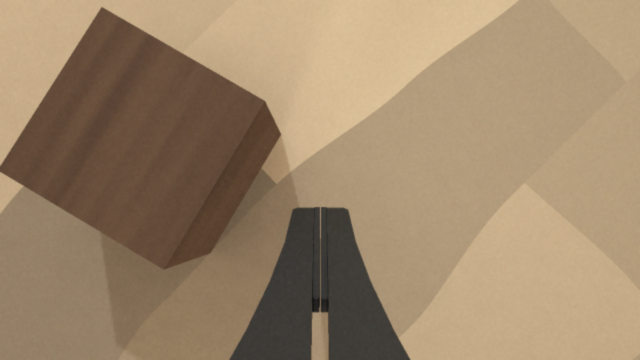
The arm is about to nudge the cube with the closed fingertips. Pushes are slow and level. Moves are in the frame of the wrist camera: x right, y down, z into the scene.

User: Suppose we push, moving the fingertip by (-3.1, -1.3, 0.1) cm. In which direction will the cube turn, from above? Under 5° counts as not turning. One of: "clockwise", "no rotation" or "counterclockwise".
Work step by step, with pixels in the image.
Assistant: The push goes from (320, 213) to (215, 169).
In the image, it goes mostly left.
The center of mass is at (164, 149). Projected to the push's height, it's at (160, 147).
The push's line passes through the center of mass.
Pushing left, through the center of mass, slides it with almost no turn.
Answer: no rotation

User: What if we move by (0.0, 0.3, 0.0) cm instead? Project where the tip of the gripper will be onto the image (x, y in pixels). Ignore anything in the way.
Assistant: (320, 223)

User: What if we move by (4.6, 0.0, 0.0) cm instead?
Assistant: (478, 213)

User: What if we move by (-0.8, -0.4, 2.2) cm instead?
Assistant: (297, 196)
